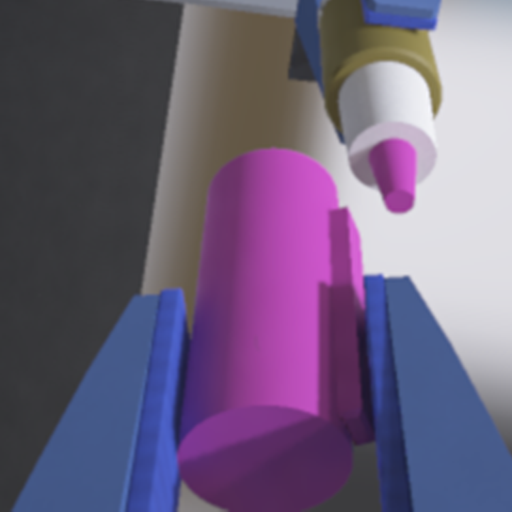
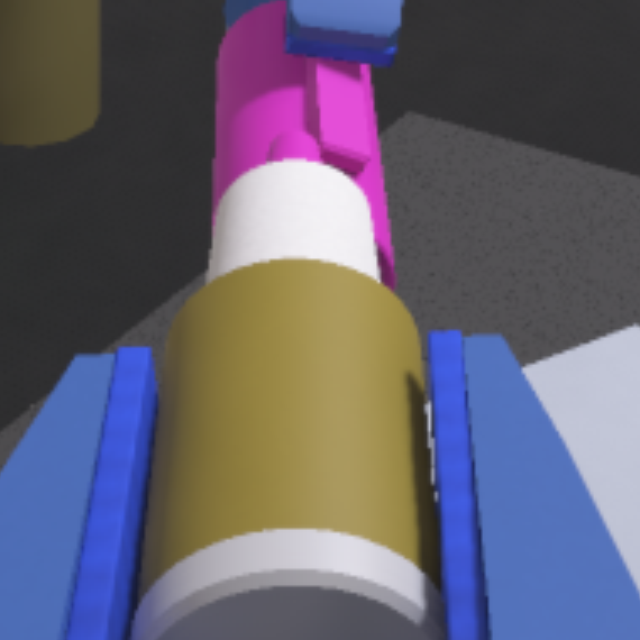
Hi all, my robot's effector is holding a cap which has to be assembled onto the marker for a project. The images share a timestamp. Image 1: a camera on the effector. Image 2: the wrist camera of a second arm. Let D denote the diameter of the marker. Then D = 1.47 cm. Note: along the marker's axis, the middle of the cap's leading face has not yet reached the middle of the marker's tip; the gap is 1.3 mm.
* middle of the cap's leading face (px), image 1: [273, 198]
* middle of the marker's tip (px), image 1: [399, 202]
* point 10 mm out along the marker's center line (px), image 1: [407, 255]
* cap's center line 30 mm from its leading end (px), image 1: [267, 393]
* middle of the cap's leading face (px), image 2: [303, 288]
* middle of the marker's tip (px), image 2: [293, 149]
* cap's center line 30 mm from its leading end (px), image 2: [294, 102]
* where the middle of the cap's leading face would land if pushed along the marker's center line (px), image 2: [303, 298]
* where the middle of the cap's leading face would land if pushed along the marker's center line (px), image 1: [273, 191]
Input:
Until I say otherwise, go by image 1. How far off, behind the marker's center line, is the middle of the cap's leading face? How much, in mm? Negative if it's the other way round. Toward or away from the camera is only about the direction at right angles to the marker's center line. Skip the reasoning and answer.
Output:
-3
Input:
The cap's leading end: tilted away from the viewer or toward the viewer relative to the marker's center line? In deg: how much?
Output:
toward, 2 deg
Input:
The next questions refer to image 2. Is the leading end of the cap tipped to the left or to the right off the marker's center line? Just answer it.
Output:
right
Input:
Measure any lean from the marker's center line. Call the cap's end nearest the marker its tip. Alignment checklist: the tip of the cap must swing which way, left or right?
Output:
left
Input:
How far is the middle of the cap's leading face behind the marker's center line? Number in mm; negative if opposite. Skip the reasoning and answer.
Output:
18
